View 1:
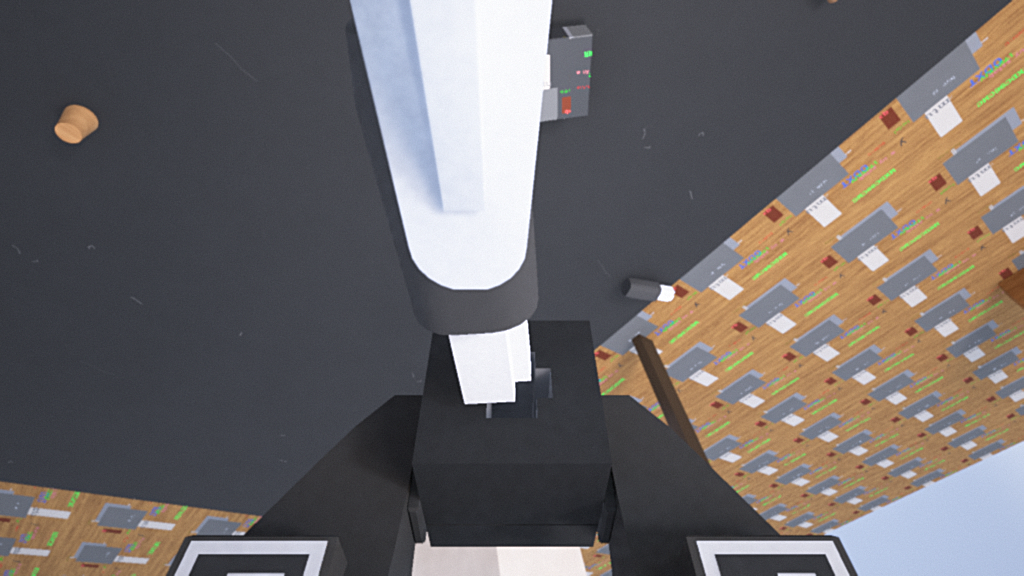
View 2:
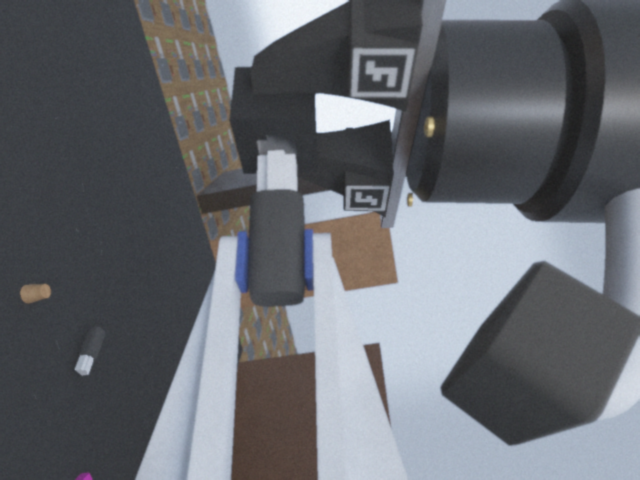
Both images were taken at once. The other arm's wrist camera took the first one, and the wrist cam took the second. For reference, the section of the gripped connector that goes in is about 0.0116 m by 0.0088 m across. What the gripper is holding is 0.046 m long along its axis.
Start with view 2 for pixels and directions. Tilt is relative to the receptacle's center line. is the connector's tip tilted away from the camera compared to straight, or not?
no
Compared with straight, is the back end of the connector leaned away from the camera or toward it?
Away from the camera
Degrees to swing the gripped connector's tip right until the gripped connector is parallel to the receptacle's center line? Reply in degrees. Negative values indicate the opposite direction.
1
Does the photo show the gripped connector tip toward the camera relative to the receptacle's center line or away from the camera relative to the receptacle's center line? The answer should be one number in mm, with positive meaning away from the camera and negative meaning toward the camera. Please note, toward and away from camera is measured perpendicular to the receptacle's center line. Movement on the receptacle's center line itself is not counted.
2.9
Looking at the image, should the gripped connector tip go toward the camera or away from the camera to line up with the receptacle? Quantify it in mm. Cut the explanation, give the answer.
2.9 mm toward
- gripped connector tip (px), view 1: (491, 369)
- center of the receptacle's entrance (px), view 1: (511, 382)
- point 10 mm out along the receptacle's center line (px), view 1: (511, 333)
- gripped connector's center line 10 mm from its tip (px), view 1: (482, 318)
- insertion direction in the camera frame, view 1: [0.00, 0.76, 0.65]
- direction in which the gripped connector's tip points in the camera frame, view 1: [0.08, 0.75, 0.66]
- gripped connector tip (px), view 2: (277, 160)
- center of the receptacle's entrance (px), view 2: (277, 147)
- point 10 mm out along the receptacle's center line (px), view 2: (276, 172)
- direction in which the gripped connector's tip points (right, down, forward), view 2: [-0.04, -0.90, 0.43]
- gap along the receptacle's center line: 2.8 mm
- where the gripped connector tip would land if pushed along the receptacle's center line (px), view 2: (277, 153)
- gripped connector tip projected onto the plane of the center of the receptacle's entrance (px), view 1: (491, 382)
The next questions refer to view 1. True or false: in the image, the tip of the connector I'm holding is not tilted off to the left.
True
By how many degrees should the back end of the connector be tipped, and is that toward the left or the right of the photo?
5°, toward the right.
